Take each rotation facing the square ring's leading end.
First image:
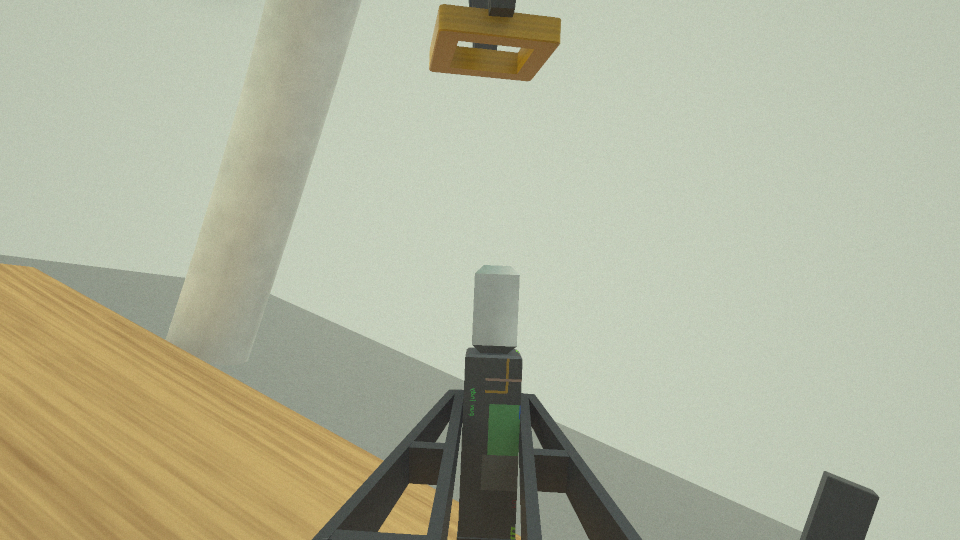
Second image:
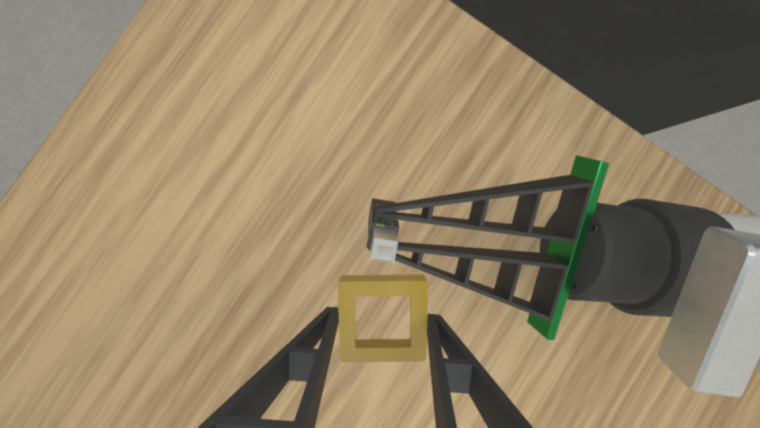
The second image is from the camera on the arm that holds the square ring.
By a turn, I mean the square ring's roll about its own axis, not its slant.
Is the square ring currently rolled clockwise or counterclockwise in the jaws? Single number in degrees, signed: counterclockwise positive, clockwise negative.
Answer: -4

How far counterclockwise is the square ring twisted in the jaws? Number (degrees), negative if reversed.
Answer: -4
